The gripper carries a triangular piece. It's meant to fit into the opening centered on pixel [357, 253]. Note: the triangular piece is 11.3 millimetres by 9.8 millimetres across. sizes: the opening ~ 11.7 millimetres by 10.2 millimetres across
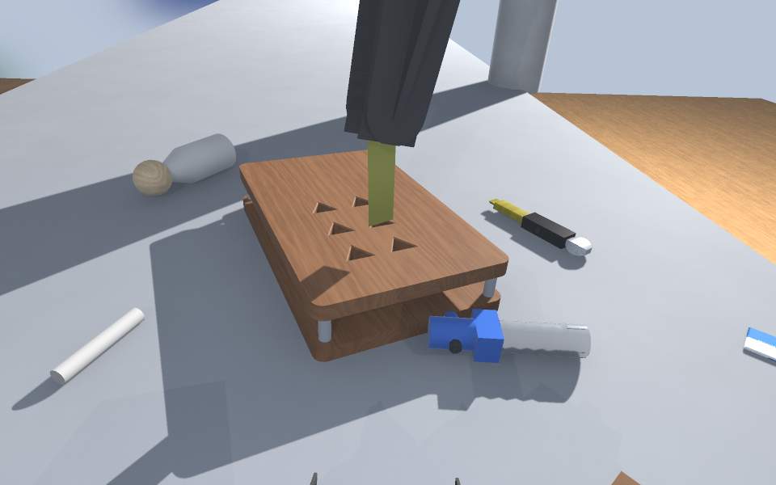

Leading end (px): x=377, y=218
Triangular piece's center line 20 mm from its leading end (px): x=378, y=181
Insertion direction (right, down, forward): [-0.05, 0.86, 0.51]
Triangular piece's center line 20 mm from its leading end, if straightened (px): x=379, y=174
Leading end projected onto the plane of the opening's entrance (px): x=376, y=243
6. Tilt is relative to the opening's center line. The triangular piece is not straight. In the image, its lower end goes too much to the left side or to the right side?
right
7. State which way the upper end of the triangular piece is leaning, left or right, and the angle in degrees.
Left, 2 degrees
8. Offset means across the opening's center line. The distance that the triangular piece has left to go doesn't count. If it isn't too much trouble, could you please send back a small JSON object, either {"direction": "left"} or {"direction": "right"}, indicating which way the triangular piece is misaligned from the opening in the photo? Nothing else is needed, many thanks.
{"direction": "right"}
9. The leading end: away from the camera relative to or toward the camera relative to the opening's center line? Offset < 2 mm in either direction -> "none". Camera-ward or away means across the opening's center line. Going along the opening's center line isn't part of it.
Away
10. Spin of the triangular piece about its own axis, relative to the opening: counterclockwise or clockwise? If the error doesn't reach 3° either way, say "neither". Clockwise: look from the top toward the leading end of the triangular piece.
neither
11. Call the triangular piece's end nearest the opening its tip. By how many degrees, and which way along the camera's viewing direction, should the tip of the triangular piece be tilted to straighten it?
15° toward the camera
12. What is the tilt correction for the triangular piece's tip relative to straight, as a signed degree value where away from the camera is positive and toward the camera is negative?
-15°
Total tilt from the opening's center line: 15°
